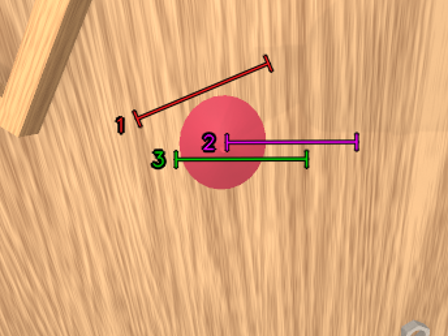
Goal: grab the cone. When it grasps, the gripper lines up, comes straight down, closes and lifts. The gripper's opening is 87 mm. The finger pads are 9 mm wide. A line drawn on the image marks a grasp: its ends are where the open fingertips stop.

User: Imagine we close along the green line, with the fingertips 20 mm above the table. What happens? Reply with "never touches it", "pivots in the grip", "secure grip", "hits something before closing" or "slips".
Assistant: slips
